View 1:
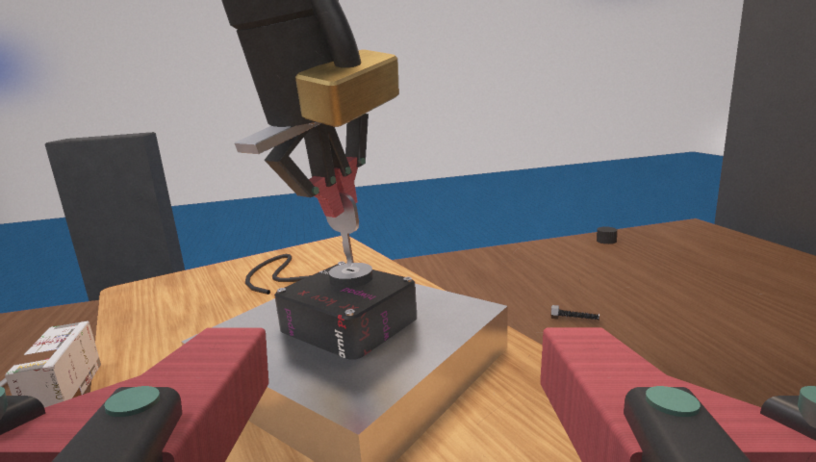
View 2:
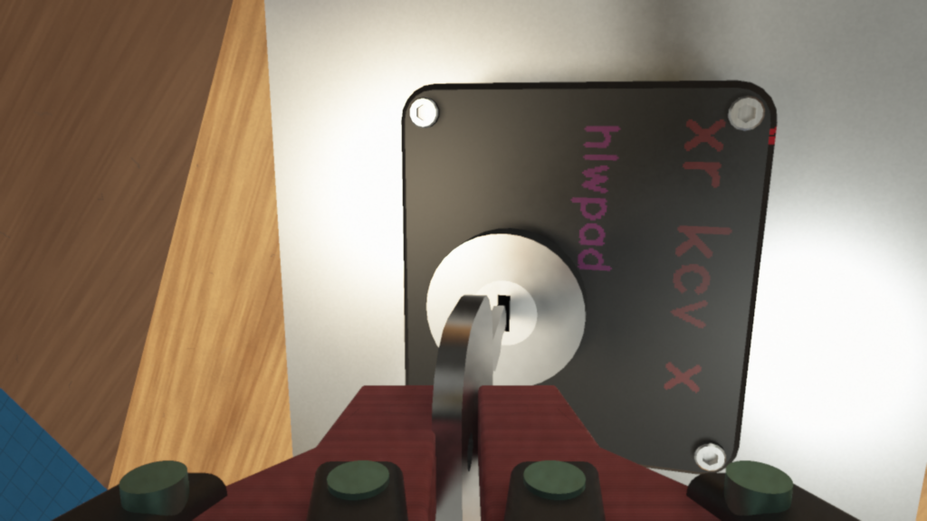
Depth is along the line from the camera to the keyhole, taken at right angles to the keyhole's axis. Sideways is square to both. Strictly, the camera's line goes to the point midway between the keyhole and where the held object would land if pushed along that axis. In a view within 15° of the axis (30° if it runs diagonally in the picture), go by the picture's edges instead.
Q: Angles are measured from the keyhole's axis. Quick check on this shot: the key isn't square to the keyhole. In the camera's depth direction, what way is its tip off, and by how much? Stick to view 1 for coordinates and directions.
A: Away from the camera, 3.9°
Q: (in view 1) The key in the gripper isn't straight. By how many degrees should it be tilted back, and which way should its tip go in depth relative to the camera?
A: 3.9°, tip toward the camera
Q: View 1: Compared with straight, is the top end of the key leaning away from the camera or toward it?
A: Toward
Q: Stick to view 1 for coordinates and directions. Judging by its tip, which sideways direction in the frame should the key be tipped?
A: Left
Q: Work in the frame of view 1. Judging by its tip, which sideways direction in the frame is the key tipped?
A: Right
